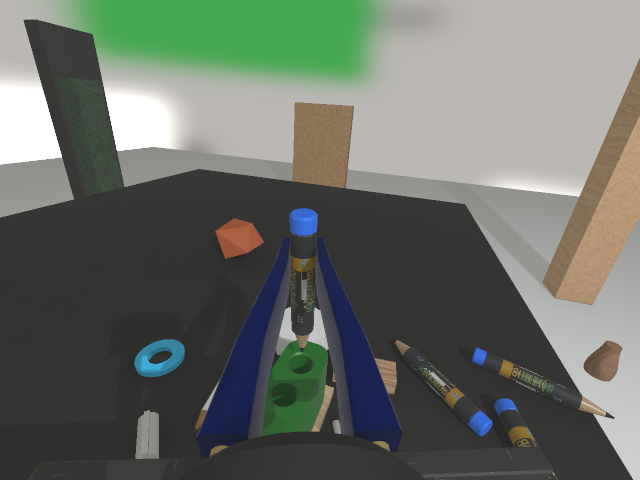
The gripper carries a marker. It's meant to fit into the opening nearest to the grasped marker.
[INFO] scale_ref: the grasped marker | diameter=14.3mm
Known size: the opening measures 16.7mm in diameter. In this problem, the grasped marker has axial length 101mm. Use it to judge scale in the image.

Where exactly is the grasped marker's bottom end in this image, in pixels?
[302, 351]
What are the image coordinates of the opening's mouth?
[300, 362]
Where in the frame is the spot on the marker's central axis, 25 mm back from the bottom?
[302, 323]
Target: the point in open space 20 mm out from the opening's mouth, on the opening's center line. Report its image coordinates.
[301, 340]
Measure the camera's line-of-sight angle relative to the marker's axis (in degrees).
40.4
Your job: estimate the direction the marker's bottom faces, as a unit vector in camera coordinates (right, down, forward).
[-0.04, 0.88, 0.48]
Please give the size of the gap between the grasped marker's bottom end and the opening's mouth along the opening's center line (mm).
11
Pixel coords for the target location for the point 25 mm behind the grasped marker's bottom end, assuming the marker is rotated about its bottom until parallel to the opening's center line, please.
[303, 321]
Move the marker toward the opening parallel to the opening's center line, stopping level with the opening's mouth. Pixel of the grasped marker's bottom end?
[301, 362]
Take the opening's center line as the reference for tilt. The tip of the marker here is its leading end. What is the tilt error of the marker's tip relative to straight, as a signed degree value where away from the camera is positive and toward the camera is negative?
+4.9°
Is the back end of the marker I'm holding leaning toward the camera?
Yes.
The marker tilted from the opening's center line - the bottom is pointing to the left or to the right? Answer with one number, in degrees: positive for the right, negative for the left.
1.7
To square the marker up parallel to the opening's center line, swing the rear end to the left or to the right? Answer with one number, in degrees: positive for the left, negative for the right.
-1.7
